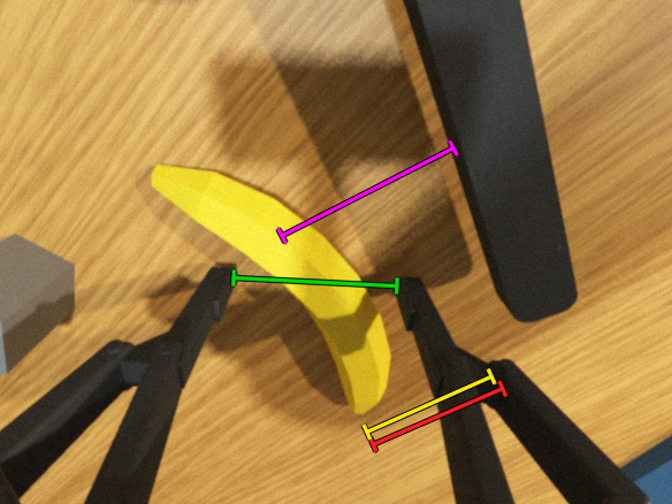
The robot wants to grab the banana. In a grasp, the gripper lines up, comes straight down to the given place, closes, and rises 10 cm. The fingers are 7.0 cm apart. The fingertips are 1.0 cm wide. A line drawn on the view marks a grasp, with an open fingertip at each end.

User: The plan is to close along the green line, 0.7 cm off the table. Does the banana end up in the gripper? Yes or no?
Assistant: Yes
